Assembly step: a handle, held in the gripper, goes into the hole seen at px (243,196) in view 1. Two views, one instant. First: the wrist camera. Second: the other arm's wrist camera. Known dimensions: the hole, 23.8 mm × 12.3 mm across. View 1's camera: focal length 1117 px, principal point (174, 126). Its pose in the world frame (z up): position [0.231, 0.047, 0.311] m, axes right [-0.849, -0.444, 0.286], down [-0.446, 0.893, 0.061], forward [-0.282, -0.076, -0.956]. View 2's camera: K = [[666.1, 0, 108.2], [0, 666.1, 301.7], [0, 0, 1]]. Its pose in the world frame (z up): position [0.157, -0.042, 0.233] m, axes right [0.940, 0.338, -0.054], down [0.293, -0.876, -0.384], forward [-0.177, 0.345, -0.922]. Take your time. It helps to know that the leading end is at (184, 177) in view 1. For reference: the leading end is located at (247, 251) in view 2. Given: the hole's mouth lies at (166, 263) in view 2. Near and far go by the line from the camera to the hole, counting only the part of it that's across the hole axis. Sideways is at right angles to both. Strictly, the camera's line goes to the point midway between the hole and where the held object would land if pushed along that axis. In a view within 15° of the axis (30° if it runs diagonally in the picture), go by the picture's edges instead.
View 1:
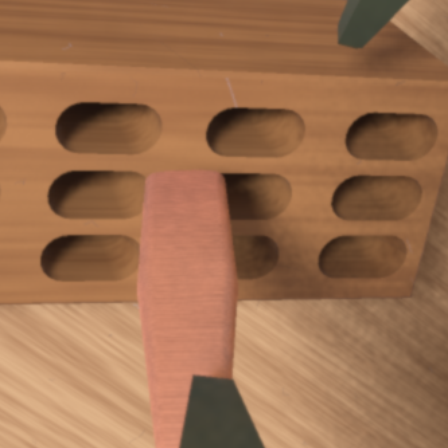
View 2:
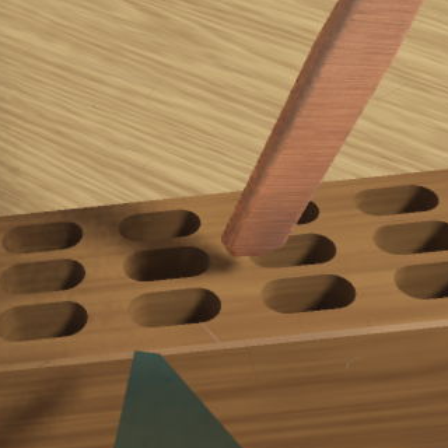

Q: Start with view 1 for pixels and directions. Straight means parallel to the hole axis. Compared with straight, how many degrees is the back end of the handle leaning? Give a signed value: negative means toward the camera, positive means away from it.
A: -15°
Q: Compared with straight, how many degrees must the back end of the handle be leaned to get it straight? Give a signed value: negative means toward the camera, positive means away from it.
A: +15°
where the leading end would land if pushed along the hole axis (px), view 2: (244, 283)
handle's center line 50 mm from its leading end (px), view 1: (187, 273)
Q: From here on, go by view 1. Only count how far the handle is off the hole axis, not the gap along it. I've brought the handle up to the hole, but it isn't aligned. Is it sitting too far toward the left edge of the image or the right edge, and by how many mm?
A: The left edge, 8.9 mm
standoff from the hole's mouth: 11.2 mm
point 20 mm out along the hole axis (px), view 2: (164, 205)
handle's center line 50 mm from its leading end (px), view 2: (340, 76)
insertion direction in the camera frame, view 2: [0.08, 0.69, 0.72]
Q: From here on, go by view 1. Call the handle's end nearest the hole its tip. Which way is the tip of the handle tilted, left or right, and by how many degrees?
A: Right, 8 degrees
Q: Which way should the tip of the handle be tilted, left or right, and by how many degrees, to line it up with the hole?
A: Left, 8 degrees
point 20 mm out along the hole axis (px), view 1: (272, 240)
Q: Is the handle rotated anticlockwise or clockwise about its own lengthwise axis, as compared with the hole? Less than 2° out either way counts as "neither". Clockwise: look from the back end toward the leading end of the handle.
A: anticlockwise
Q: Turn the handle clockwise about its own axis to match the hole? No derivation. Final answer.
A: yes
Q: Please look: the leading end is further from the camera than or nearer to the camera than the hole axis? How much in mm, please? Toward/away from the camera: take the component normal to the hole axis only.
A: nearer, 19.7 mm
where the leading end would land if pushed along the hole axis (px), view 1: (171, 154)
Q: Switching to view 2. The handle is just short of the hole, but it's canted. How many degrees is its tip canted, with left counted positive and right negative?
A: +16°
